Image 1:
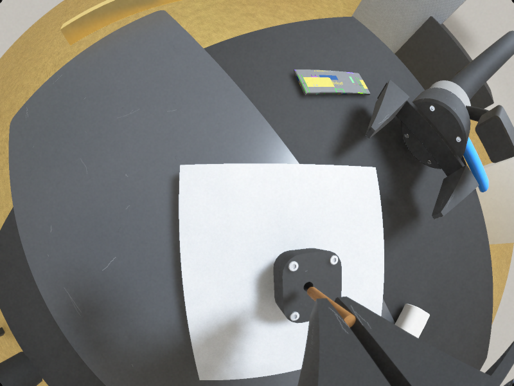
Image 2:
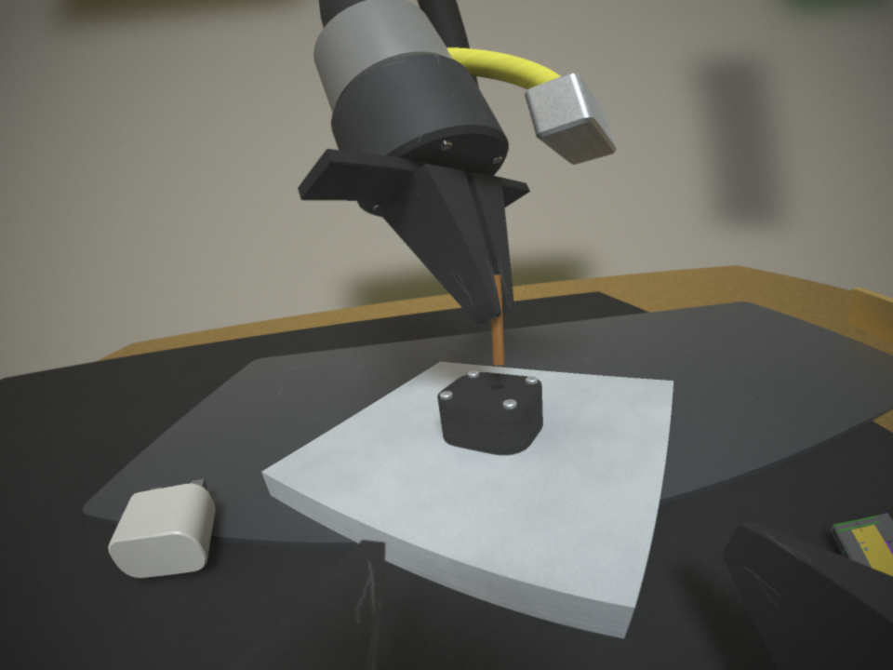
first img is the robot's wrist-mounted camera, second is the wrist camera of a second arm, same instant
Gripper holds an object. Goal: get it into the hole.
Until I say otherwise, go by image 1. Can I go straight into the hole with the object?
No. Swing the object's back end 4.7° right, pivoting on its tip. Move the object 2.4 mm right and 0.5 mm down in the image. Then guide it straight in.
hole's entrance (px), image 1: (308, 286)
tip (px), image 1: (311, 291)
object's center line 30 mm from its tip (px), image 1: (341, 315)
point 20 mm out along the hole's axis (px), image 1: (327, 298)
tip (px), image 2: (498, 363)
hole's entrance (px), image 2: (496, 386)
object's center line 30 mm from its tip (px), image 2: (495, 289)
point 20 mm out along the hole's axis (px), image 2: (492, 339)
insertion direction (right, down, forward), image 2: [0.12, 0.96, 0.26]
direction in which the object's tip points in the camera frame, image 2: [0.07, 0.98, 0.20]
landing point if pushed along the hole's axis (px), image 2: (500, 384)
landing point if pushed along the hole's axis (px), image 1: (304, 286)
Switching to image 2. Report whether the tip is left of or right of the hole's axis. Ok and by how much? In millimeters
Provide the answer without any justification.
right, 1.6 mm
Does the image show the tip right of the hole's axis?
yes
